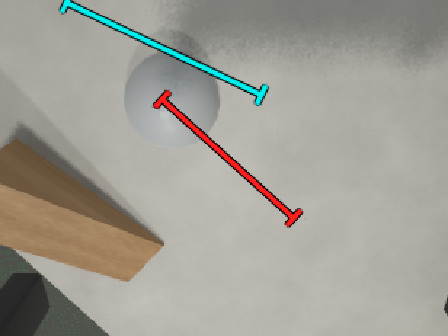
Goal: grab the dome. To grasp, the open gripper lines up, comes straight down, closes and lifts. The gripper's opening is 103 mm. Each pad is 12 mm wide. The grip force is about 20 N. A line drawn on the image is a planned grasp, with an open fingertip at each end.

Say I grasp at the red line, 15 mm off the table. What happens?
A finger hits the dome on the way in.
